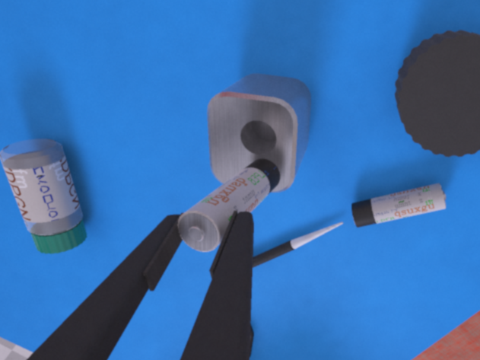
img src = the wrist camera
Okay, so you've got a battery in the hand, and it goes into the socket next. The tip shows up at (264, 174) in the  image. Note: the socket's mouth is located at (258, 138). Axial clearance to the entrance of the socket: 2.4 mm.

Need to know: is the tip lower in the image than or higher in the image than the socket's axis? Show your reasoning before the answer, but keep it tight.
Tip at (264, 174), socket at (258, 138)
Gap along the axis ≈ 2.4 mm
Pushed straight in, it lands at (266, 171)
Its miss has a component of 33.8 px toward the bottom of the picture
Scale that way ≈ 2.19 px/mm
Offset = 33.8 / 2.19 = 15.4 mm
Answer: lower
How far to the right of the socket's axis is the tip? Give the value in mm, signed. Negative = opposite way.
1.8
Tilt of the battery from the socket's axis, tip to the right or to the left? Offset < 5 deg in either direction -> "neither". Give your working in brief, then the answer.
Tip at (264, 174)
50 mm back along its center line: (197, 232)
If it were straight, that would be at (223, 244)
The difference has a component of 24.6 px to the left
At about 3.22 px/mm, that's 24.6 / 3.22 = 7.6 mm
Its rear end leans asin(7.6 / 50) = 9° that way, so its tip points to the right
Answer: right
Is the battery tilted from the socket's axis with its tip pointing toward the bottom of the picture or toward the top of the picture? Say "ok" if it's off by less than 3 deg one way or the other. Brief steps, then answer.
Tip at (264, 174)
50 mm back along its center line: (197, 232)
If it were straight, that would be at (223, 244)
The difference has a component of 10.2 px toward the top of the picture
At about 2.76 px/mm, that's 10.2 / 2.76 = 3.7 mm
Its rear end leans asin(3.7 / 50) = 4° that way, so its tip points toward the bottom of the picture
Answer: down
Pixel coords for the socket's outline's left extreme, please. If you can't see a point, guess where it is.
(240, 137)
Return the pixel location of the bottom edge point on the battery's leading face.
(266, 189)
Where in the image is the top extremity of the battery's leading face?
(263, 158)
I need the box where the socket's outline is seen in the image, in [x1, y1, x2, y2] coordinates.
[240, 120, 276, 154]
